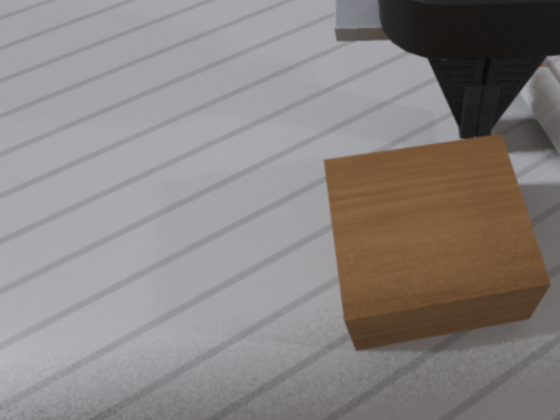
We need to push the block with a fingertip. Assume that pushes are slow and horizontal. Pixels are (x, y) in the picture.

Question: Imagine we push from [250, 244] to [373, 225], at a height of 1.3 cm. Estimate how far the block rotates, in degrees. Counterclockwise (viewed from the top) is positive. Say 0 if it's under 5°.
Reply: -13
